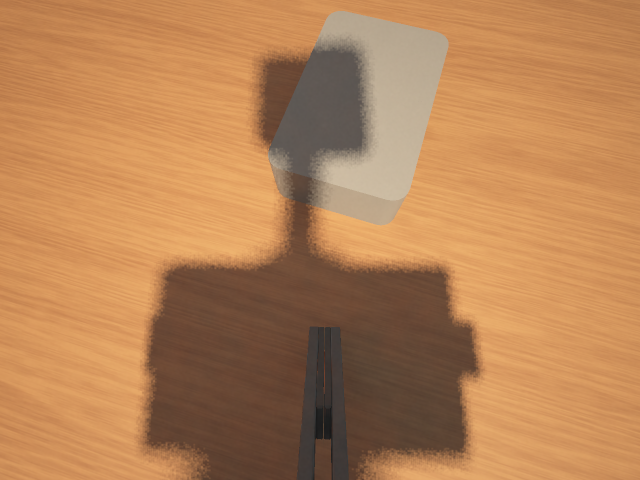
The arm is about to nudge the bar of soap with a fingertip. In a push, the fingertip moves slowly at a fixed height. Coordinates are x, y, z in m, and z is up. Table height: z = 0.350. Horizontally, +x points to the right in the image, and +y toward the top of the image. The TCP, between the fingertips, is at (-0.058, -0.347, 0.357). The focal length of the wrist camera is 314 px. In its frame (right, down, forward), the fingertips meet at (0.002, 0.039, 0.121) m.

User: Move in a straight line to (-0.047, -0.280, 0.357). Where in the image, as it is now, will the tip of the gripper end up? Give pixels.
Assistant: (348, 184)

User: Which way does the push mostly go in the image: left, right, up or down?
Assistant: up

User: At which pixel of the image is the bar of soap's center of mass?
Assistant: (360, 115)

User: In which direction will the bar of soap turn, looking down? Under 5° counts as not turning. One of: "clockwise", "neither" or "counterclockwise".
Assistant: neither

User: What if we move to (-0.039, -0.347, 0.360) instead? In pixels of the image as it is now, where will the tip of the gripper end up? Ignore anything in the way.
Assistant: (376, 340)

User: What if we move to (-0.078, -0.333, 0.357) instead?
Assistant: (275, 304)

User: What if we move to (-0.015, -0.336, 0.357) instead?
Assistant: (434, 311)

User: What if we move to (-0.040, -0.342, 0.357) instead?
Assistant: (370, 325)

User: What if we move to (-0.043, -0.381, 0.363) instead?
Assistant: (372, 448)

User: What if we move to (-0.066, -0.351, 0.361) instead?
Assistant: (302, 351)
